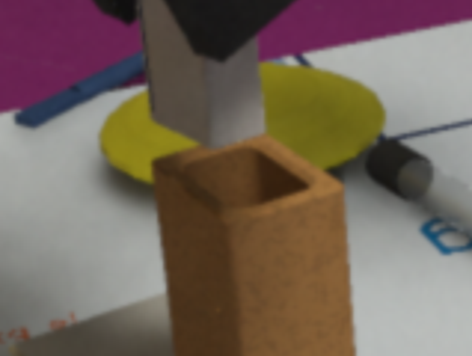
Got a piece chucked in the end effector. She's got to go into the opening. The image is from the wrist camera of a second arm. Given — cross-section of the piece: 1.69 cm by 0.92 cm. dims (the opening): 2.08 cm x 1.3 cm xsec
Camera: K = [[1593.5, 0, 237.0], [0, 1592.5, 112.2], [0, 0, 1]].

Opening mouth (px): [244, 171]
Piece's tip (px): [207, 125]
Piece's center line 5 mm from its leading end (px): [203, 92]
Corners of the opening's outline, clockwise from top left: [174, 160], [249, 138], [317, 183], [238, 208]
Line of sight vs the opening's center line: 65.0°
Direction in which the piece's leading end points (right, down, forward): [0.09, 0.93, 0.36]
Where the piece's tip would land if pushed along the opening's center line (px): [216, 212]
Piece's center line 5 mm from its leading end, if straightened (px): [203, 92]
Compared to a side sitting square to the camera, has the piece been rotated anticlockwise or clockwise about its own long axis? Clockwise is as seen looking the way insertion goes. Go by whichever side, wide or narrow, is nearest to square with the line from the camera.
Anticlockwise
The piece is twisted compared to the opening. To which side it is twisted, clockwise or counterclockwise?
Counterclockwise
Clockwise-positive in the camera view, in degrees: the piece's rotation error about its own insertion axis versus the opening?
-6.2°
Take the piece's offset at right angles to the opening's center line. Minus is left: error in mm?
-4.6 mm
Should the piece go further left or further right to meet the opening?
right
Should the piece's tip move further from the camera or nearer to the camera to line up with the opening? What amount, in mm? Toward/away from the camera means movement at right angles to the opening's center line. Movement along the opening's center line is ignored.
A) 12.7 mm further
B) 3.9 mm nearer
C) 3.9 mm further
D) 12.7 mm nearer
A
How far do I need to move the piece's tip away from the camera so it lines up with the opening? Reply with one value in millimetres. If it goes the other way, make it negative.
+12.7
